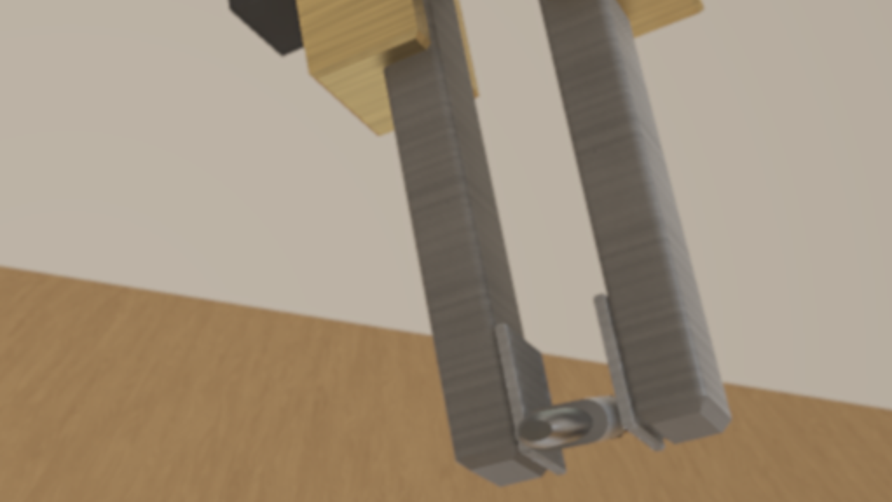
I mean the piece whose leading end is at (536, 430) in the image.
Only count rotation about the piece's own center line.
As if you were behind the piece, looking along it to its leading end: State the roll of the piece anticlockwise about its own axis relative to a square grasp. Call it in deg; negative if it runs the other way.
+3.1
